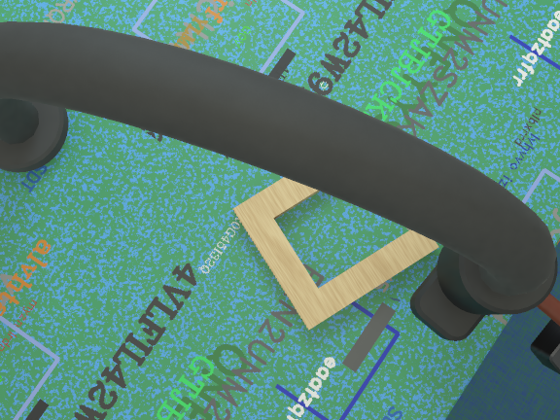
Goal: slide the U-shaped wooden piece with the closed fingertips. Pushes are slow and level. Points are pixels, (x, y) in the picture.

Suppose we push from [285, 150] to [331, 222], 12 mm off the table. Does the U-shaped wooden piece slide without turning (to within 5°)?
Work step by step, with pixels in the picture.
In the picture, it goes mostly down.
The center of mass is at [323, 235].
The push's line passes right of the center of mass.
Pushing down, right of the center of mass, turns it clockwise.
Answer: No.
